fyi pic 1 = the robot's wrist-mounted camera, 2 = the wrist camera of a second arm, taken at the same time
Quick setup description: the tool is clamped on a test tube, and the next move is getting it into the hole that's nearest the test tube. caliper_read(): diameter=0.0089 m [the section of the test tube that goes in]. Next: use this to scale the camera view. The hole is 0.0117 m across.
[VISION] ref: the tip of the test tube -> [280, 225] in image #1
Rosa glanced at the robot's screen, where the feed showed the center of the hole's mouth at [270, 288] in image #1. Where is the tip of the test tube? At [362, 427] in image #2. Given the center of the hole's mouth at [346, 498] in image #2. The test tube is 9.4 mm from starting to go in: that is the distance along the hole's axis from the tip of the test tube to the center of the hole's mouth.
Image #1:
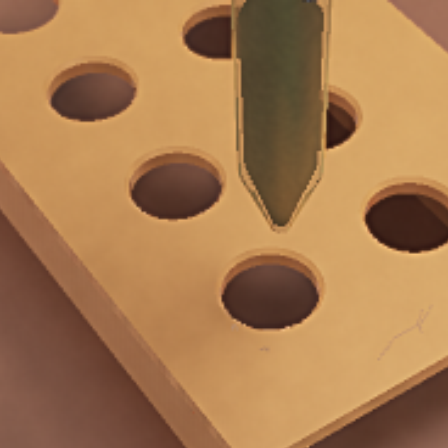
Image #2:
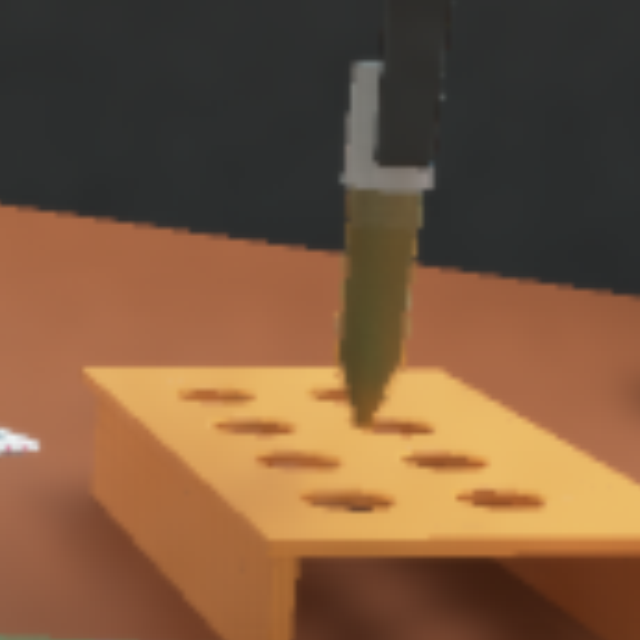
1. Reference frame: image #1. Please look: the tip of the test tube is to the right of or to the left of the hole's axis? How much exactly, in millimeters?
1.2 mm right
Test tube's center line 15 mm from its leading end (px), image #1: [280, 109]
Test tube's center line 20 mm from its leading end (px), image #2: [378, 269]
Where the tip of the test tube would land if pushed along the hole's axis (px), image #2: [355, 499]
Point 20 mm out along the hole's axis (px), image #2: [361, 343]
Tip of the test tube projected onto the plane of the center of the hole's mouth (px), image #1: [280, 286]
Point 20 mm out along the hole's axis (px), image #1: [269, 148]
